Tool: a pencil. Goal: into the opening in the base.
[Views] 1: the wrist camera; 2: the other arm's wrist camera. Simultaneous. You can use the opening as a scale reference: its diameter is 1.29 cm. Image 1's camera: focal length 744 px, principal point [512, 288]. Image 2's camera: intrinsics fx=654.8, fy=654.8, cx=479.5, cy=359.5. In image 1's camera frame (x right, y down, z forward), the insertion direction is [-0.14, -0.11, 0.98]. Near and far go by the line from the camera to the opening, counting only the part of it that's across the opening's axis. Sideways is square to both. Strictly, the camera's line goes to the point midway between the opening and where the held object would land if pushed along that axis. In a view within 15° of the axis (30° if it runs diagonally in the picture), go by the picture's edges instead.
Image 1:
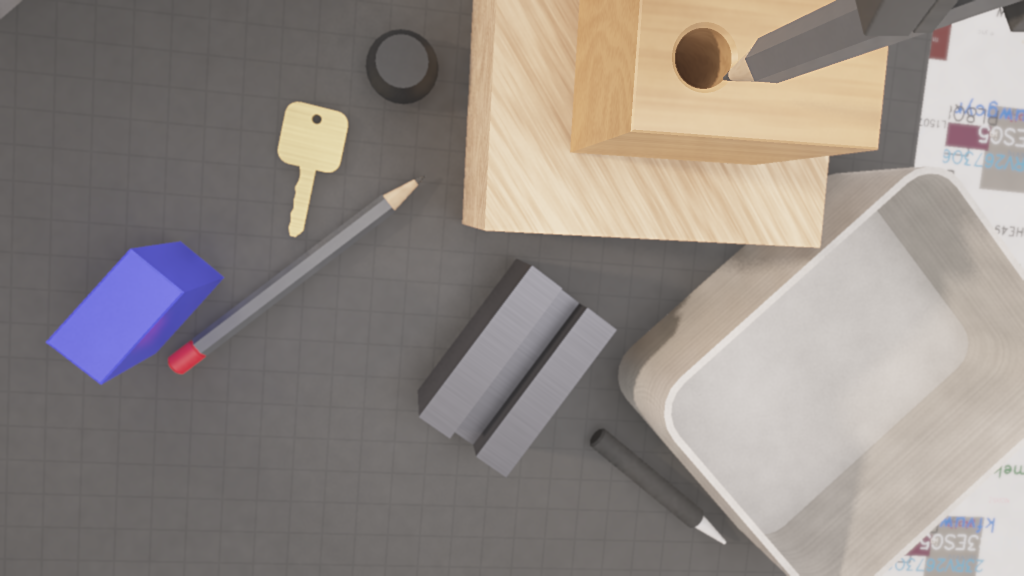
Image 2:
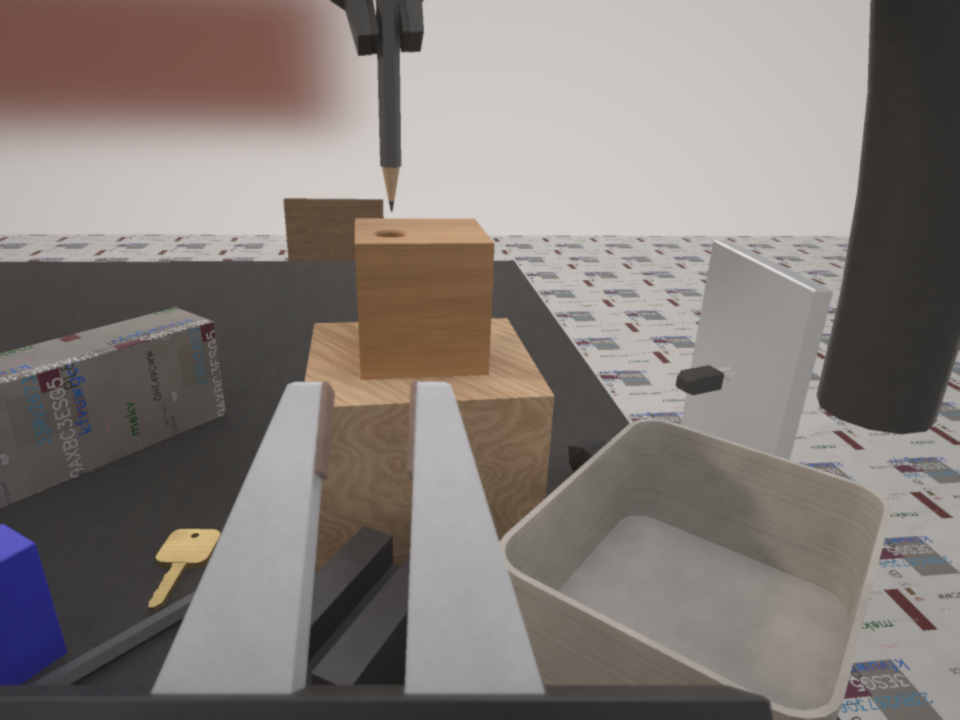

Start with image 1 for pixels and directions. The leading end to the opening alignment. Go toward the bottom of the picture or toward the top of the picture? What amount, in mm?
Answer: up, 5.5 mm

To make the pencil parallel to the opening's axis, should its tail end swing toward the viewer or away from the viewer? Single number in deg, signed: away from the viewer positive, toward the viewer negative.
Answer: 0

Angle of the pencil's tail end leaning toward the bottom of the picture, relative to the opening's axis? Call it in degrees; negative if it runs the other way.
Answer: 0

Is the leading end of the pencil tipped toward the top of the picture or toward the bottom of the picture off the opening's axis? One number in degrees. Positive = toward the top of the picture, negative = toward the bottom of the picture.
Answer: 0
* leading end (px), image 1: [724, 78]
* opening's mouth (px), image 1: [705, 57]
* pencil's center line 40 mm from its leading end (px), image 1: [838, 32]
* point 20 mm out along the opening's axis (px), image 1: [747, 36]
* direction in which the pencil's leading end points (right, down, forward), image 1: [-0.14, -0.11, 0.98]
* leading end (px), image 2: [391, 211]
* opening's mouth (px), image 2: [390, 233]
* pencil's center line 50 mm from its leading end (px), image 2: [389, 80]
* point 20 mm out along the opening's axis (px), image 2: [389, 186]
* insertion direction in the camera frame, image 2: [-0.03, 0.92, 0.40]
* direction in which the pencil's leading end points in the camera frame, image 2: [-0.03, 0.92, 0.40]
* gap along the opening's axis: 10.6 mm
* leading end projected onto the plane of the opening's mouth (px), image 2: [392, 236]
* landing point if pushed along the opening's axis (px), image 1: [704, 86]

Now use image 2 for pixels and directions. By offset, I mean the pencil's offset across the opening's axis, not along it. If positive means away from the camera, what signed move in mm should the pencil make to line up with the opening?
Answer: +6.1 mm

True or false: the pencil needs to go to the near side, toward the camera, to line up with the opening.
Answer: False
